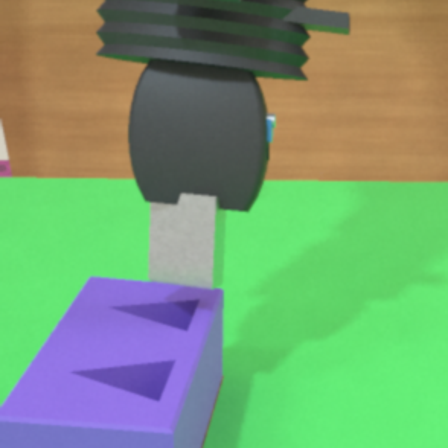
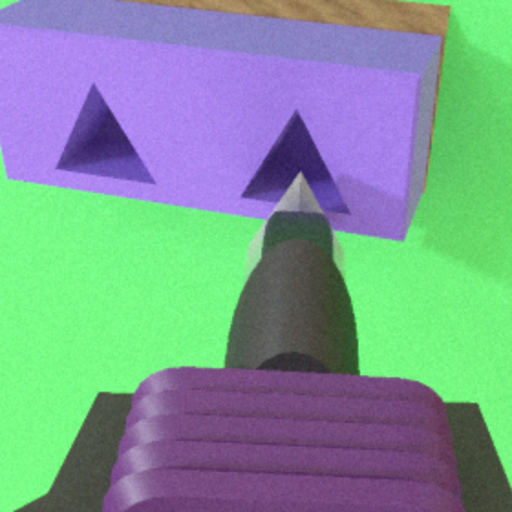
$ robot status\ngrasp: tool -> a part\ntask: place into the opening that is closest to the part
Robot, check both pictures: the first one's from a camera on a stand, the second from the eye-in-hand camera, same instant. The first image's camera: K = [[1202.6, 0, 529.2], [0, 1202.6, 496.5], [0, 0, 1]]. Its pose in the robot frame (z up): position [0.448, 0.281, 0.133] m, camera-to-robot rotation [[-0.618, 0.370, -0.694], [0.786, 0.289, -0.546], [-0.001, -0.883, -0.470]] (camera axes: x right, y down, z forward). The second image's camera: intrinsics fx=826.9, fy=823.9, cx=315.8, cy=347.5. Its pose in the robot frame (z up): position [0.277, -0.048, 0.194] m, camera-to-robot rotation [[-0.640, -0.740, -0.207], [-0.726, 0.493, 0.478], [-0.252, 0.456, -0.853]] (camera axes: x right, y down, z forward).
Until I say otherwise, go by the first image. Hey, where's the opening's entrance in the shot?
(165, 312)
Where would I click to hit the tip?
(194, 285)
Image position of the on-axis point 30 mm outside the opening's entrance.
(165, 198)
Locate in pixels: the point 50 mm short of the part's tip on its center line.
(202, 85)
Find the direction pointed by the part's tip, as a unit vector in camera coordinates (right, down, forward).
[-0.10, 0.97, 0.21]
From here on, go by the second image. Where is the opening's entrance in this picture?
(295, 175)
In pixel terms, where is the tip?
(297, 221)
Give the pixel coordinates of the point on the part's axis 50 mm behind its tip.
(291, 368)
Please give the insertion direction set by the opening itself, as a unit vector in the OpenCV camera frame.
[0.26, -0.57, 0.78]
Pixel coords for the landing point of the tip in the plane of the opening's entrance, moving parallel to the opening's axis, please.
(306, 206)
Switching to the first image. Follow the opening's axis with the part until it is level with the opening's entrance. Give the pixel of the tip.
(194, 311)
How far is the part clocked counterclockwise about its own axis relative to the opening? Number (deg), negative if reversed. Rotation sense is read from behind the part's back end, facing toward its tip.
-2
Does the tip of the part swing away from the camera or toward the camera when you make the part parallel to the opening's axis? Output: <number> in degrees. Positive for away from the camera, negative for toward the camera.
15
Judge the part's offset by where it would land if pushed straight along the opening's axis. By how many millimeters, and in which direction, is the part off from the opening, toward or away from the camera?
1.8 mm away from the camera
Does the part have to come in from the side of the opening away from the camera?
Yes
